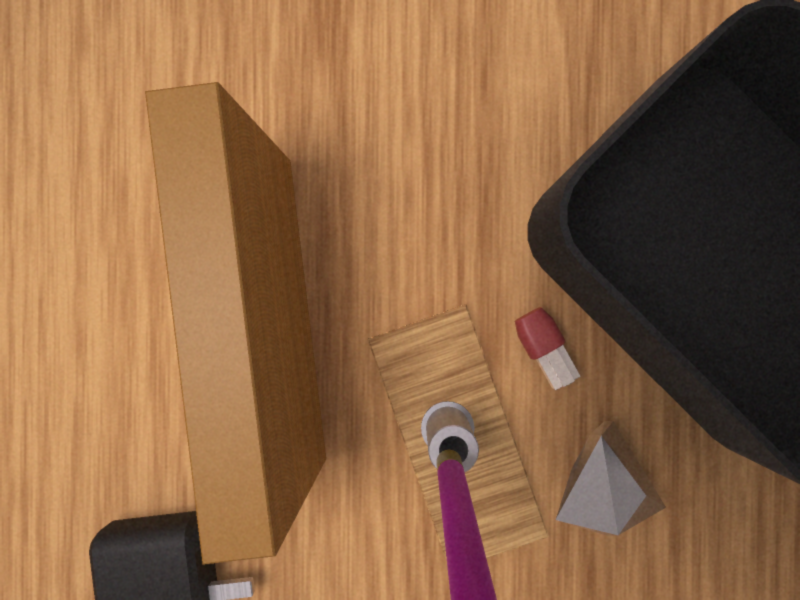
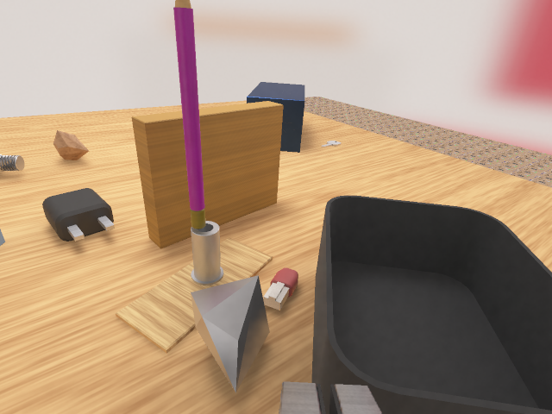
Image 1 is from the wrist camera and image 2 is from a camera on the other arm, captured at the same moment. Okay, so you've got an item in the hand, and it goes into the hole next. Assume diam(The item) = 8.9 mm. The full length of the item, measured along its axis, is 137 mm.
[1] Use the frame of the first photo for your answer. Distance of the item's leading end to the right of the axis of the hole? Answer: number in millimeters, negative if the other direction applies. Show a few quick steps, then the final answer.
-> Leading end at [448, 461], hole at [453, 450]
Gap along the axis ≈ 1.2 mm
Pushed straight in, it lands at [448, 460]
Its miss has a component of 4.9 px to the left
Scale that way ≈ 2.82 px/mm
Offset = 4.9 / 2.82 = 1.7 mm
Final answer: -1.7
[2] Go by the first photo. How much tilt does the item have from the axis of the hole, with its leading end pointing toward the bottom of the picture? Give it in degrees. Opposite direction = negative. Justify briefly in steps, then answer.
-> Leading end at [448, 461]
50 mm back along its center line: [457, 511]
If it were straight, that would be at [459, 510]
The difference has a component of 1.1 px toward the bottom of the picture
At about 3.65 px/mm, that's 1.1 / 3.65 = 0.3 mm
Its rear end leans asin(0.3 / 50) = 0° that way
Final answer: 0
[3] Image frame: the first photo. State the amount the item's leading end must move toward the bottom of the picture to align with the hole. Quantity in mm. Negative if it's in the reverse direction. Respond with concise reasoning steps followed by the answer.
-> Leading end at [448, 461], hole at [453, 450]
Gap along the axis ≈ 1.2 mm
Pushed straight in, it lands at [448, 460]
Its miss has a component of 9.9 px toward the bottom of the picture
Scale that way ≈ 2.81 px/mm
Offset = 9.9 / 2.81 = 3.5 mm
Final answer: -3.5
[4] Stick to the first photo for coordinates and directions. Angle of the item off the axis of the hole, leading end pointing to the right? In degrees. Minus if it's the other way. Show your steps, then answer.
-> Leading end at [448, 461]
50 mm back along its center line: [457, 511]
If it were straight, that would be at [459, 510]
The difference has a component of 1.6 px to the left
At about 3.67 px/mm, that's 1.6 / 3.67 = 0.4 mm
Its rear end leans asin(0.4 / 50) = 0° that way
Final answer: 0
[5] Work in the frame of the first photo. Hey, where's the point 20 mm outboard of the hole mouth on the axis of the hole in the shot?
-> [457, 466]
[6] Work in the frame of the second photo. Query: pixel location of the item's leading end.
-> [198, 226]
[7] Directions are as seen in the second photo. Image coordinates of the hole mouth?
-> [205, 227]
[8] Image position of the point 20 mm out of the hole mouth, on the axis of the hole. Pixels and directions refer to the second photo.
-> [203, 199]
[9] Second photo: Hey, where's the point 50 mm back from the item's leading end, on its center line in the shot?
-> [193, 150]
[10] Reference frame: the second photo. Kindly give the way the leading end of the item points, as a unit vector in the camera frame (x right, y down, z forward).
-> [-0.05, 0.88, 0.47]
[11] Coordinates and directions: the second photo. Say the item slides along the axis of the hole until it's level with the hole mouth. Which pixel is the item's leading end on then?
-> [198, 228]
